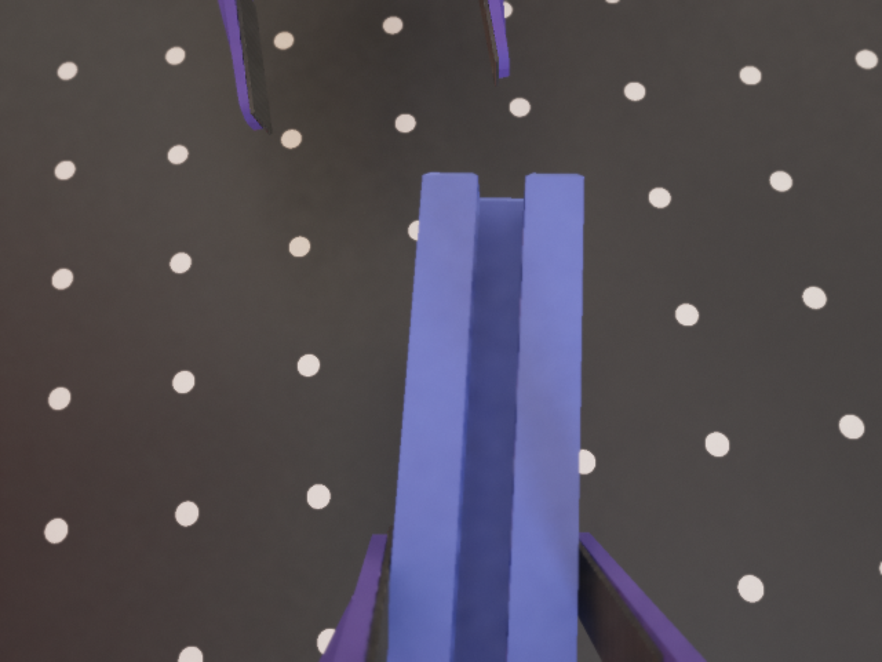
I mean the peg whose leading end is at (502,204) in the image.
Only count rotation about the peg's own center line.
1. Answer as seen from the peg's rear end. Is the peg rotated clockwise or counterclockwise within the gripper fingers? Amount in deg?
8° counterclockwise
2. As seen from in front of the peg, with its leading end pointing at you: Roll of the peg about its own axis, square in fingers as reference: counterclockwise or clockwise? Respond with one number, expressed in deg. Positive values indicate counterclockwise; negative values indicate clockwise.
-8
